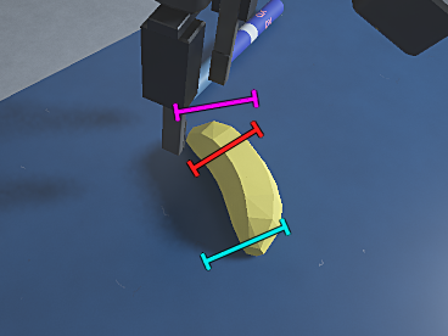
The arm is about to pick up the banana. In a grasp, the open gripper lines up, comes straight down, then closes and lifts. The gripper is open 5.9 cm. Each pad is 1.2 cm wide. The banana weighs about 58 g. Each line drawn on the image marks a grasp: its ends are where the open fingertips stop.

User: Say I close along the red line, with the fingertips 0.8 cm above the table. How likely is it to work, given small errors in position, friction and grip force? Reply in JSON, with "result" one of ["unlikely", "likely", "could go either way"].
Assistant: {"result": "likely"}
